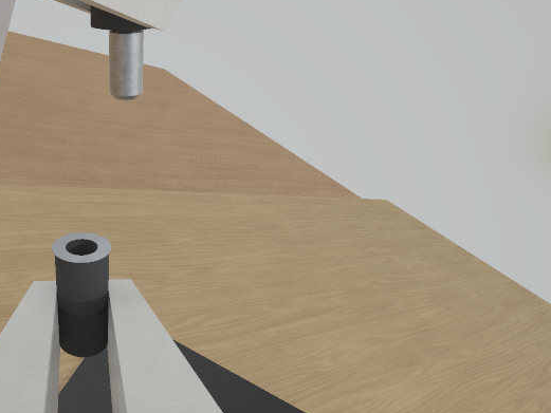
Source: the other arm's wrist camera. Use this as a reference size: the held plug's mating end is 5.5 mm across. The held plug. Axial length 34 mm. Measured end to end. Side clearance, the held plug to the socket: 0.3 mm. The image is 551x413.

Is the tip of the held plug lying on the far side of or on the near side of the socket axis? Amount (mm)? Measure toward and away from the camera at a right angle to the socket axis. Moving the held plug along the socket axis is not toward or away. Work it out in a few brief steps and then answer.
Leading end at (125, 97), socket at (81, 247)
Gap along the axis ≈ 26.1 mm
Pushed straight in, it lands at (122, 234)
Its miss has a component of 13.3 px to the far side
Scale that way ≈ 2.61 px/mm
Offset = 13.3 / 2.61 = 5.1 mm
Answer: 5.1 mm to the far side
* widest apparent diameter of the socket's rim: 32 px
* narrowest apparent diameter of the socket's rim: 16 px
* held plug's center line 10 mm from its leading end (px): (126, 32)
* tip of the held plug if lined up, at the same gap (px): (78, 105)
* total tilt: 2 deg
